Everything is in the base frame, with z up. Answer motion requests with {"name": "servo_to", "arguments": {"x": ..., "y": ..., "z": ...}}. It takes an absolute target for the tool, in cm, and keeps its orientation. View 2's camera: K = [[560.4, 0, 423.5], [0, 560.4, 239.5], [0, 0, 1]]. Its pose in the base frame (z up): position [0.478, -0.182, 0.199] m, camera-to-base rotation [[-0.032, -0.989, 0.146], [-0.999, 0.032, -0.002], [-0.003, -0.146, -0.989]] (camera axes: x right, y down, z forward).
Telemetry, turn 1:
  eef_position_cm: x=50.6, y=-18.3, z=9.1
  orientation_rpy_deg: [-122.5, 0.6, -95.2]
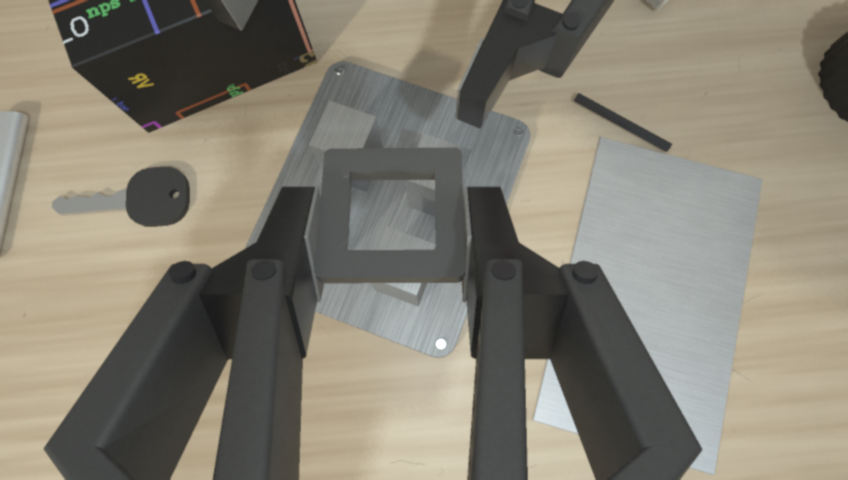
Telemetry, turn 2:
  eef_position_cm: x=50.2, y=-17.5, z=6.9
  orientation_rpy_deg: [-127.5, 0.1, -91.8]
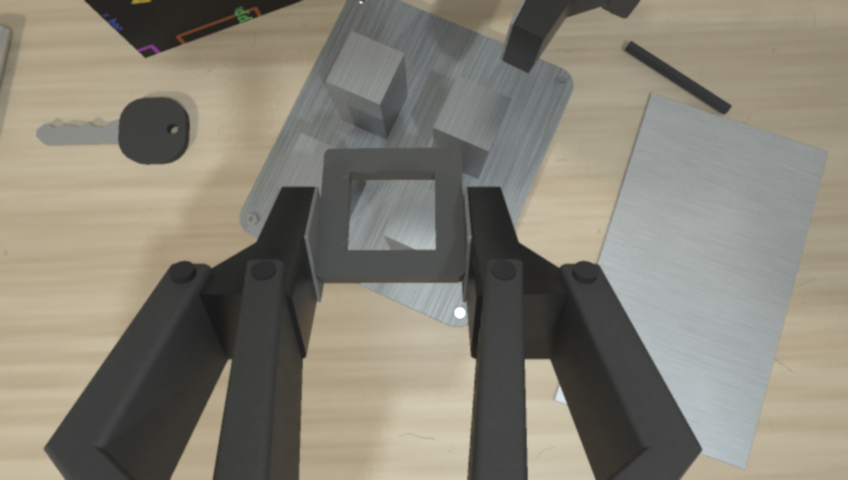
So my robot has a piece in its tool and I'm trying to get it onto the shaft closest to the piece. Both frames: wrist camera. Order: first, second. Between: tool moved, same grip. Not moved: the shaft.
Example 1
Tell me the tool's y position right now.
-17.5 cm
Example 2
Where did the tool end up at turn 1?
x=50.6, y=-18.3, z=9.1
